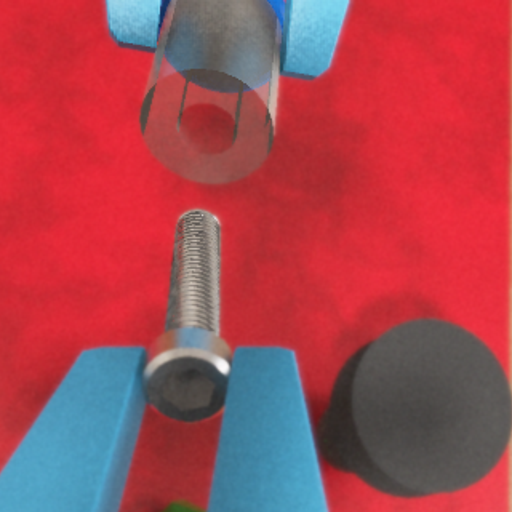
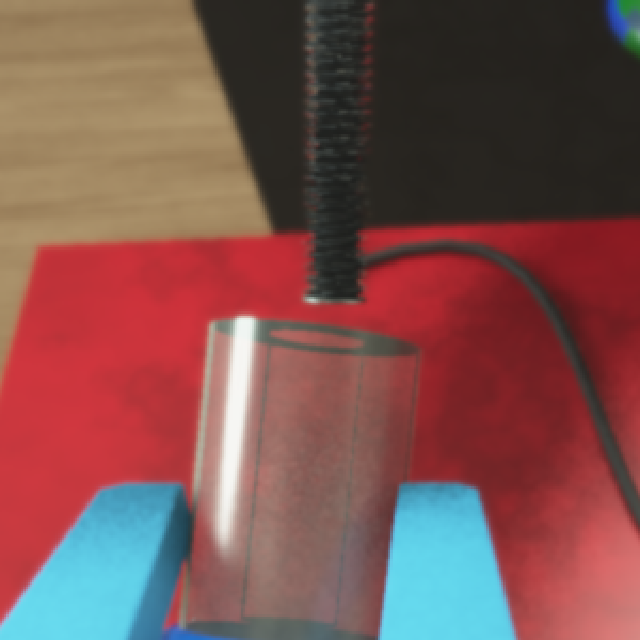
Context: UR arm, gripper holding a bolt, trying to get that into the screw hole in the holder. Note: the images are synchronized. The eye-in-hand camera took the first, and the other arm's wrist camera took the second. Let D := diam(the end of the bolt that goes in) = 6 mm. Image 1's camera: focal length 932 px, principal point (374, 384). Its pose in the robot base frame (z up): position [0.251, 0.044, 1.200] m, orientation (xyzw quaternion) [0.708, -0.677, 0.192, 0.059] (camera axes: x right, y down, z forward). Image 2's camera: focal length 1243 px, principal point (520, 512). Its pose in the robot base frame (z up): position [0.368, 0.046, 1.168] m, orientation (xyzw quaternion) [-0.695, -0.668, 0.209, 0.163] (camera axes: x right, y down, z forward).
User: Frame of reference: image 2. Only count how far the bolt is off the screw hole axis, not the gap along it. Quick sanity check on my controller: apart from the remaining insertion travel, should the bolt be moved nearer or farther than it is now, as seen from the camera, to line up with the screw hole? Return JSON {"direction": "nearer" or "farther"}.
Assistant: {"direction": "nearer"}

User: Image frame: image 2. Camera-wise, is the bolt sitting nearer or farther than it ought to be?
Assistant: farther

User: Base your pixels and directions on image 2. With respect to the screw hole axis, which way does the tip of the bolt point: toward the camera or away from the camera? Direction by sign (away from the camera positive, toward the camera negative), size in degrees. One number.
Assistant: 14

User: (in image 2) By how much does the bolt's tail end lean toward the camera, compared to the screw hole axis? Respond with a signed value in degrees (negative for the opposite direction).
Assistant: 14

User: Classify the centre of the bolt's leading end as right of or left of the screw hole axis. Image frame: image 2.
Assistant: Right

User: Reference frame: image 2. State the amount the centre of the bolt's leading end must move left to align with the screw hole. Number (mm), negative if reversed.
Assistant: 1

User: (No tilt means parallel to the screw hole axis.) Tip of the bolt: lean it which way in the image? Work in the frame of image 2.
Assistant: Left

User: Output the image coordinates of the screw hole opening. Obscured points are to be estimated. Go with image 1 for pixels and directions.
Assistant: (207, 129)

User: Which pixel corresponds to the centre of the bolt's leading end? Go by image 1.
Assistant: (198, 228)

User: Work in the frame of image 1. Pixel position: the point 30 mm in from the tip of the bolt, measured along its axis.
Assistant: (190, 352)

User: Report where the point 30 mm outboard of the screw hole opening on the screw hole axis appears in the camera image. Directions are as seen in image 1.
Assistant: (179, 292)

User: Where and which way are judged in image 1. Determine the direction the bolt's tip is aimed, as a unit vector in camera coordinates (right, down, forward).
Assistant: [-0.13, -0.57, 0.81]

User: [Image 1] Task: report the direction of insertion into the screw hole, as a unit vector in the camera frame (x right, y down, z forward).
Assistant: [-0.02, -0.75, 0.66]

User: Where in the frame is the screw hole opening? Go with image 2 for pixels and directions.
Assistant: (317, 339)

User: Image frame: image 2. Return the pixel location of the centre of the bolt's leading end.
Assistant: (334, 302)

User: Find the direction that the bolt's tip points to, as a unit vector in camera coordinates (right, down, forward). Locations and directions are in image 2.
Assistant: [-0.05, 0.97, 0.23]

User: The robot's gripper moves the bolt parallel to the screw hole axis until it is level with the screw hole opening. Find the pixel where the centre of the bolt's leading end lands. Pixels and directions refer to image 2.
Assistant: (329, 358)

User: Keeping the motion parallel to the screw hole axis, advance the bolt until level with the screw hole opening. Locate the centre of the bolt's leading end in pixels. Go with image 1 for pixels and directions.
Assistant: (202, 204)
